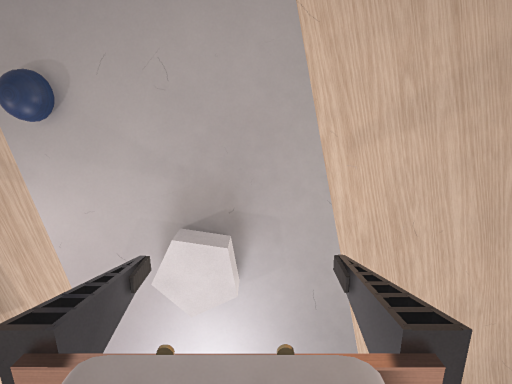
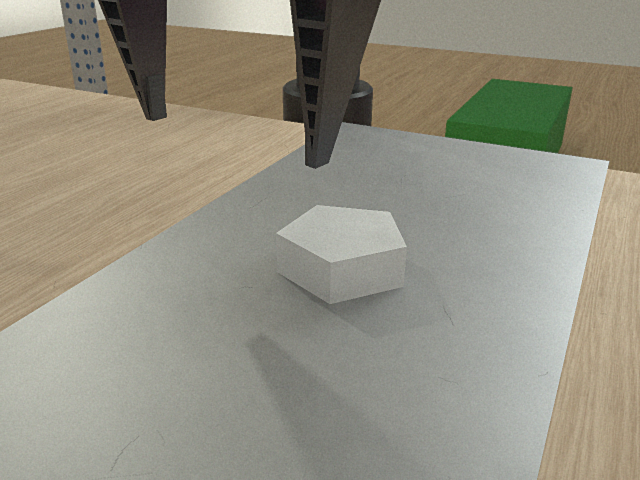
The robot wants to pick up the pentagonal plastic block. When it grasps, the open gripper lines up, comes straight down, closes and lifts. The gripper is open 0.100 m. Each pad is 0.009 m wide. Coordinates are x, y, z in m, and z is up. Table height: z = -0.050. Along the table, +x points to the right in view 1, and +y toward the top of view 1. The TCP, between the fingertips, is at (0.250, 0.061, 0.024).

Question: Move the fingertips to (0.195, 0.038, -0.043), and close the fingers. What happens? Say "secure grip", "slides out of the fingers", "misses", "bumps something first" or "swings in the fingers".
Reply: secure grip

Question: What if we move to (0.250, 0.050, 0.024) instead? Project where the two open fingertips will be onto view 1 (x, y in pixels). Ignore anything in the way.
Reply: (152, 280) and (332, 280)

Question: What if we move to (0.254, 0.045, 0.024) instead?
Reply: (159, 289) and (337, 288)

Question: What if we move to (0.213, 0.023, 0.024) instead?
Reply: (93, 321) and (264, 321)

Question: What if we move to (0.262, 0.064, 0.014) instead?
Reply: (177, 250) and (350, 249)
